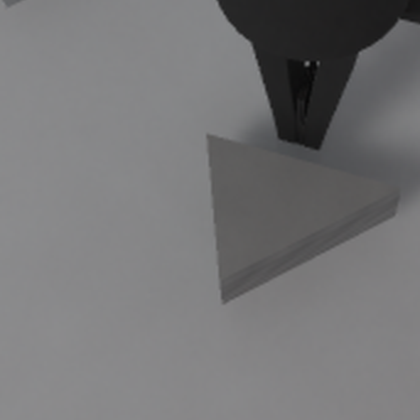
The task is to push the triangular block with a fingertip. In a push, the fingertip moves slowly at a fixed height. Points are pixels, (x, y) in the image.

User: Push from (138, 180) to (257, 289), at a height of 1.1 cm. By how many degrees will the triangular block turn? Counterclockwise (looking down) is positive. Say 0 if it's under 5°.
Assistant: 32
